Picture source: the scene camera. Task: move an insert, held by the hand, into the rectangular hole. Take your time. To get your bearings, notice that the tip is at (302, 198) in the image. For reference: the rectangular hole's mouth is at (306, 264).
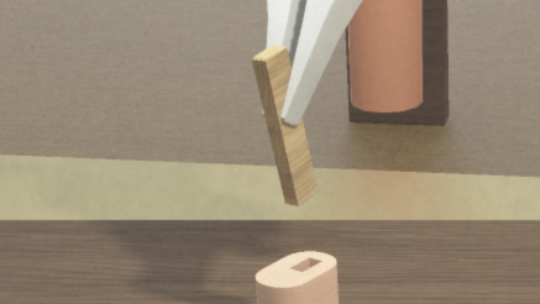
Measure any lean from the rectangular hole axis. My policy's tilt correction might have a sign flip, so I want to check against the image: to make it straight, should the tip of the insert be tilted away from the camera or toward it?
The tip should be tilted toward the camera.

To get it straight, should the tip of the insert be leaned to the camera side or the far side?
Lean it 7.5° to the camera side.

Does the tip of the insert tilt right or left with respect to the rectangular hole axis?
right

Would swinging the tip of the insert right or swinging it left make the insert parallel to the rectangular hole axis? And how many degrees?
left, 8.3°

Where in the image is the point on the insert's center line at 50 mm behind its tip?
(280, 103)

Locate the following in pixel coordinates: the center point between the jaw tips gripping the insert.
(280, 121)

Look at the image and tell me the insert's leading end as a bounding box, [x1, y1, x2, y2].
[288, 190, 315, 206]

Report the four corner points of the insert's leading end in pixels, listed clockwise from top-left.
(288, 204), (305, 190), (315, 193), (298, 206)

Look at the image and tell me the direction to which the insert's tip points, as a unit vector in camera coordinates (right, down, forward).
[0.14, 0.87, 0.48]

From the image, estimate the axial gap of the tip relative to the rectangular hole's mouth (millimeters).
34.2 mm

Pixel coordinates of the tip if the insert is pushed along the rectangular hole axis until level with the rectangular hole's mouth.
(305, 264)

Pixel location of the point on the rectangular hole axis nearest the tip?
(302, 198)
